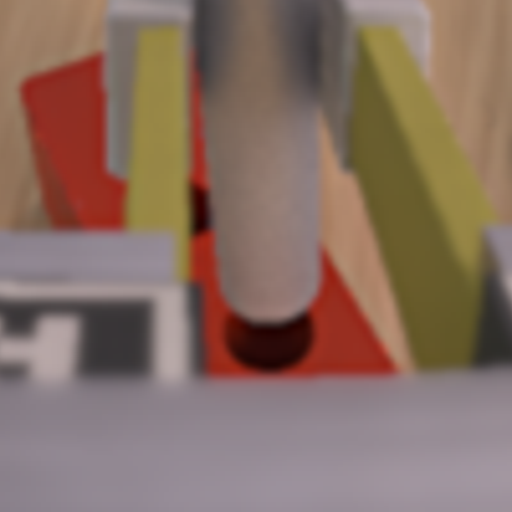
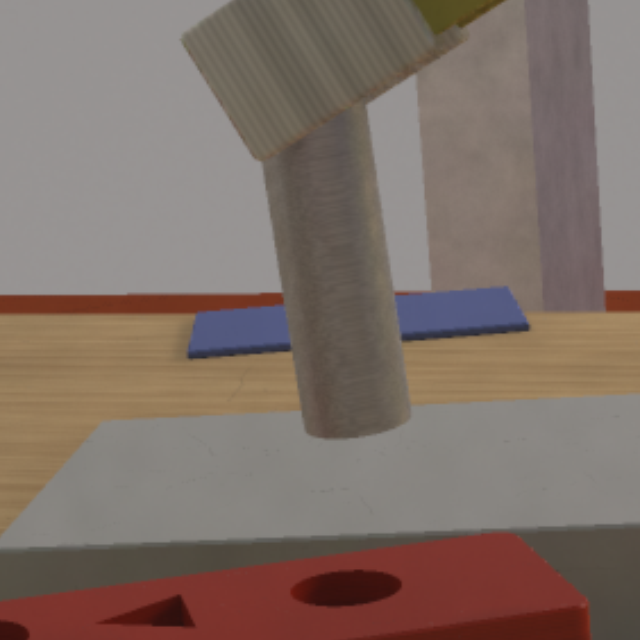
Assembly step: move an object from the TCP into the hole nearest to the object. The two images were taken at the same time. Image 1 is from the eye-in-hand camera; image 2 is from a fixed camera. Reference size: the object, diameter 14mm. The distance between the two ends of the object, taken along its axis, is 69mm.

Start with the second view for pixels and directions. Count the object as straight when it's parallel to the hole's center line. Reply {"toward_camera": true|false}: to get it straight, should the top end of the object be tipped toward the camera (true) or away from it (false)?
{"toward_camera": false}

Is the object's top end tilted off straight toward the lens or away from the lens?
Toward the lens, 2 degrees.

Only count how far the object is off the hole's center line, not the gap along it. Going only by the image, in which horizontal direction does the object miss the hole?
Rightward

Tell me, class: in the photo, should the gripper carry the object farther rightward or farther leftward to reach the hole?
It should carry it farther leftward.

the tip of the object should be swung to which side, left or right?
left

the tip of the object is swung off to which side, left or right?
right

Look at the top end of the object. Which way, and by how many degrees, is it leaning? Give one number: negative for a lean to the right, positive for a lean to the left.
+4°

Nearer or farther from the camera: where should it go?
farther

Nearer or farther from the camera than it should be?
nearer

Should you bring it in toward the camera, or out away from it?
Out away from it
